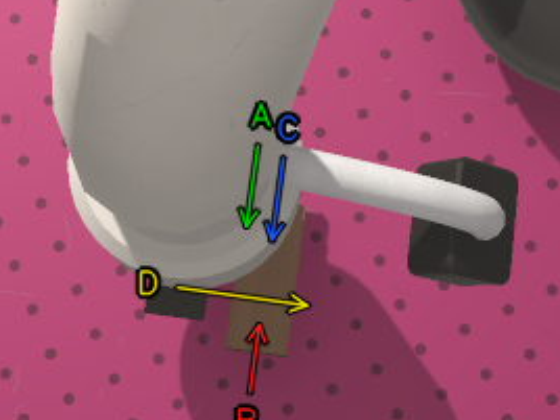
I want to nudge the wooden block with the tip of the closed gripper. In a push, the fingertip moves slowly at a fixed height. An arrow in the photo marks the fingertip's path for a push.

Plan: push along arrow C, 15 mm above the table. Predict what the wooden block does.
It slides along with almost no turn.

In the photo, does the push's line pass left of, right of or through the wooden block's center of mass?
Through it

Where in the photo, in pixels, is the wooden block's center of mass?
[266, 278]

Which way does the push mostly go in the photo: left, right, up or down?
down

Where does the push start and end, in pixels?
From [283, 157] to [272, 239]
